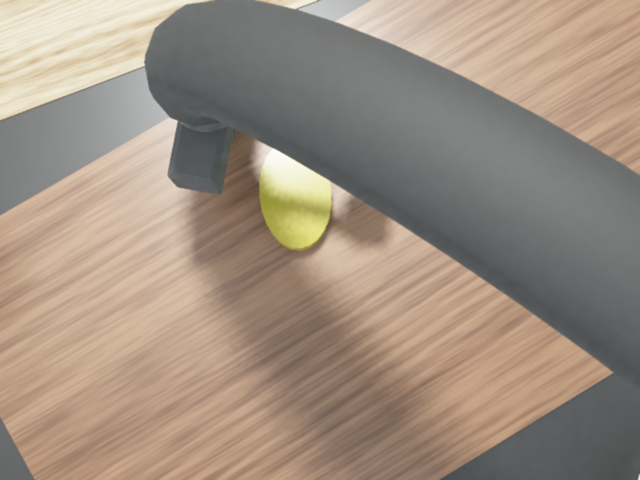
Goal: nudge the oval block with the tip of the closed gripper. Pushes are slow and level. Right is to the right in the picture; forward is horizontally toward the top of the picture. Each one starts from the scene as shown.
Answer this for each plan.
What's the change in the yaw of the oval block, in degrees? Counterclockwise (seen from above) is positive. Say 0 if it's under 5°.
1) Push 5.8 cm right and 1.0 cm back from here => -24
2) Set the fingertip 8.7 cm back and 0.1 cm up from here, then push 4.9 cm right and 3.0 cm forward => 0
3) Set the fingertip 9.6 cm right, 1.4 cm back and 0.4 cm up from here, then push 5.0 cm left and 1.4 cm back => 39
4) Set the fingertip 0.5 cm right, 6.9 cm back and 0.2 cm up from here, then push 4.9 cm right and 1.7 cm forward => 0
